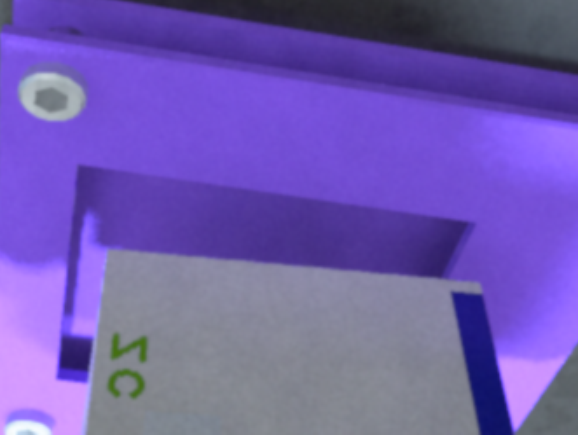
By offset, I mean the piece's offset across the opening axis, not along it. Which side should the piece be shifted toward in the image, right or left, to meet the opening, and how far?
Left, 2.4 mm

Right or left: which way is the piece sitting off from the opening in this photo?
right

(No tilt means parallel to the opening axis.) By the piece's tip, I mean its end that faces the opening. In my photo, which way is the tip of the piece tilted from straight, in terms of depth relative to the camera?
Away from the camera

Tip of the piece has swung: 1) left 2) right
1

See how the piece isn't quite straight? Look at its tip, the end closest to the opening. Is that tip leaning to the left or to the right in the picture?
Left

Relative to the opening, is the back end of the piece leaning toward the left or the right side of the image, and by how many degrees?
Toward the right side, 4 degrees
